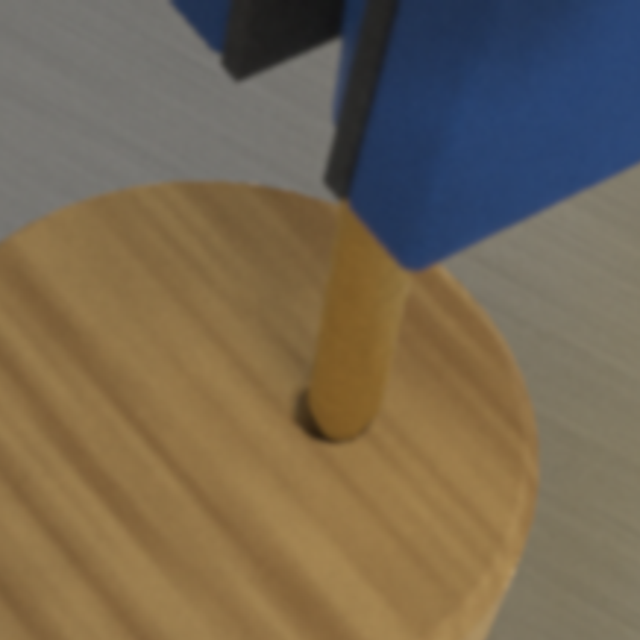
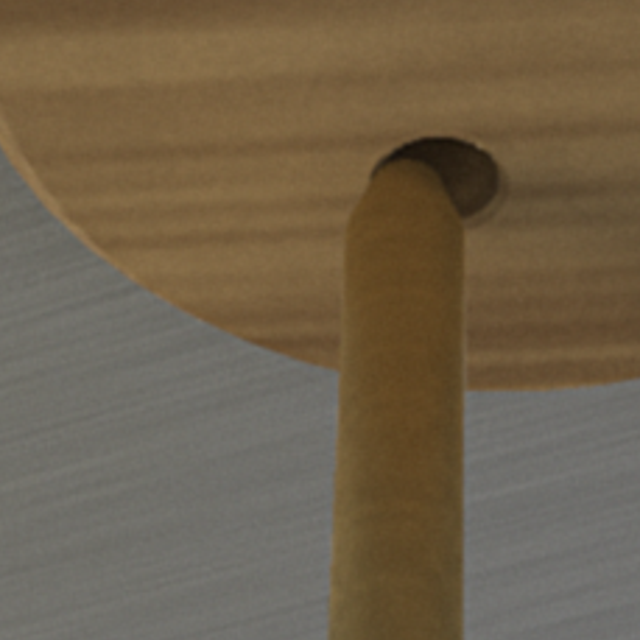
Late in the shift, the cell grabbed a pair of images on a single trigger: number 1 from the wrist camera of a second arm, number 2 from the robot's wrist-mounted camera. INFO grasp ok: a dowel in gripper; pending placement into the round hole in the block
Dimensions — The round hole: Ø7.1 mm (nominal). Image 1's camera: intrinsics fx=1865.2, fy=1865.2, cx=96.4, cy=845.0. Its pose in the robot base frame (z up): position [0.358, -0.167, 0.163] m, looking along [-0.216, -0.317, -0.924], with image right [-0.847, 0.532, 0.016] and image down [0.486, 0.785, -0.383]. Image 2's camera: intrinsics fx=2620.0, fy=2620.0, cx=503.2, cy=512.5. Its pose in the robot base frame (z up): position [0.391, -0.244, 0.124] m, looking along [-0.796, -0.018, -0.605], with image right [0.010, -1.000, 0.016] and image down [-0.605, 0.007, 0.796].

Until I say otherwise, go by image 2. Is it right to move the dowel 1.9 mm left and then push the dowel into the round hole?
Not yet. That move goes the wrong way. Tilt the dowel's rear end 2° away from the camera, pivoting on its tip. Shift the dowel 1.9 mm right. Then guide it straight in.
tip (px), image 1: (340, 422)
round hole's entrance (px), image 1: (331, 408)
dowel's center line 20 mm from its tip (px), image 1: (366, 286)
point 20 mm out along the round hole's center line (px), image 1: (363, 266)
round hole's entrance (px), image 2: (439, 186)
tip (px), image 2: (406, 185)
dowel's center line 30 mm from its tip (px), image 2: (396, 597)
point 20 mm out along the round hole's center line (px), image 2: (439, 457)
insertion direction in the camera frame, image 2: [-0.02, -0.80, 0.61]
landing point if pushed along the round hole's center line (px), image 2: (406, 182)
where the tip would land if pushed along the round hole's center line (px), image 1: (340, 424)
